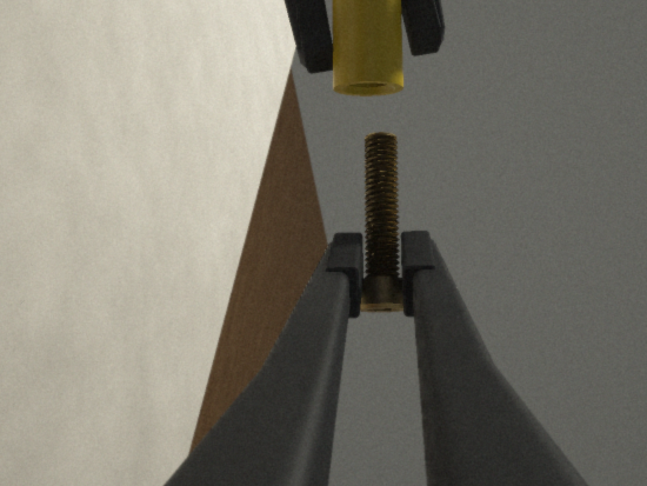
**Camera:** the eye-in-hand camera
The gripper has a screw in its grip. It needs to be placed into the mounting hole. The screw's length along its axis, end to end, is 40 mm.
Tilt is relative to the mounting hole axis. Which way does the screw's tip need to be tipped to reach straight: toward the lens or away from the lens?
Toward the lens, by 10.5°.

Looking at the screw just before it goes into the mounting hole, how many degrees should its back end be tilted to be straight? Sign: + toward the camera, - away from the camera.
-10.5°

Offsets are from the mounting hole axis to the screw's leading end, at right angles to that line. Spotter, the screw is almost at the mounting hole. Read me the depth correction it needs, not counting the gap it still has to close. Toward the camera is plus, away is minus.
+14.1 mm

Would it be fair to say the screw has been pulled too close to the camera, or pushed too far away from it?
pushed

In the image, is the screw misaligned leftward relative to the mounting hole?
No
